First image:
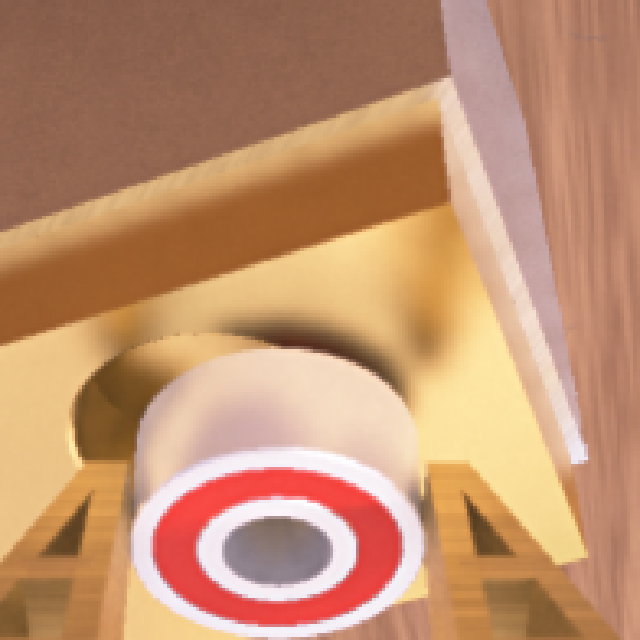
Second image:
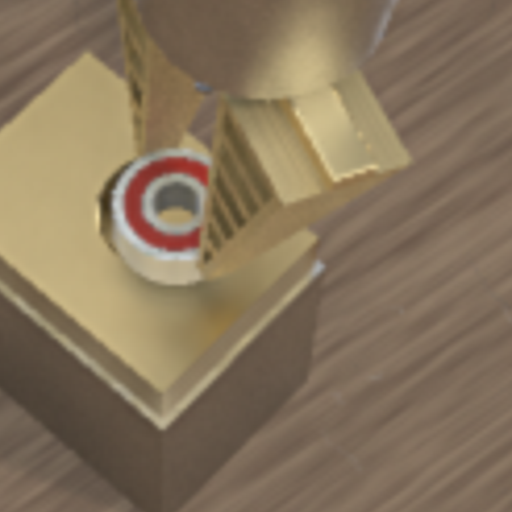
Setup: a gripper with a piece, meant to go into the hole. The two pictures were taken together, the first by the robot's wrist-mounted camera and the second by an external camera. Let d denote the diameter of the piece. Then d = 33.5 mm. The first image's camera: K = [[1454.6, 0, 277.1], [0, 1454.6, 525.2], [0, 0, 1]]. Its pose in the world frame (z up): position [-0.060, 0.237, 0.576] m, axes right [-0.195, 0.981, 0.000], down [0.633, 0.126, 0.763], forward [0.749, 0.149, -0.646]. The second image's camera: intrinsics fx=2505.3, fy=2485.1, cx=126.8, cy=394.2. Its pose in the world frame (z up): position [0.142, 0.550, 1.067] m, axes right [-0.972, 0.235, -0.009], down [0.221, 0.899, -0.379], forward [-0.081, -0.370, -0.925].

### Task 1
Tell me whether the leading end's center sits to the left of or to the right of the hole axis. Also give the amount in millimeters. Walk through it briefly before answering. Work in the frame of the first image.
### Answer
Leading end at (277, 451), hole at (211, 440)
Gap along the axis ≈ 2.7 mm
Pushed straight in, it lands at (277, 435)
Its miss has a component of 65.8 px right
Scale that way ≈ 8.27 px/mm
Offset = 65.8 / 8.27 = 8.0 mm
So: 8.0 mm right
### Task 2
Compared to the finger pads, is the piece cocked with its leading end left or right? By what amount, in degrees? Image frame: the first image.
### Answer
0°
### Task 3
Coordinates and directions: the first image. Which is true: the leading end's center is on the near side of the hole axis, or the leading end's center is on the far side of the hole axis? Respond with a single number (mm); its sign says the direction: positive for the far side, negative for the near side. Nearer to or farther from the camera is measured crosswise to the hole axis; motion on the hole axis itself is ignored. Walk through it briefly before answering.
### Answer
The first image: leading end at (277, 451), hole at (211, 440)
The second image: leading end at (175, 229), hole at (159, 211)
Let g be the gap along the axis, d the offset away from the first image's camera, and s the offset to the right in the first image
s ≈ 8.0 mm
In the first image it looks 1.0 mm out along the axis: 0.73 g + 0.69 d - 0.02 s = 1.0
In the second image it looks 4.3 mm across the axis (right is positive): -0.92 d + 0.4 s = 4.3
Solving: g = 2.7 mm, d = -1.2 mm
So: -1.2
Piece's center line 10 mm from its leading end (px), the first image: (277, 515)
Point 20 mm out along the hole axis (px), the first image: (206, 570)
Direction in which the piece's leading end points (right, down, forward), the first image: [0.00, -0.76, 0.65]
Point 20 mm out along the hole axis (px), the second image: (160, 177)
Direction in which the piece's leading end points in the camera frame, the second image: [0.01, 0.38, 0.93]
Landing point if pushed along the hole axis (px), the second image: (175, 233)
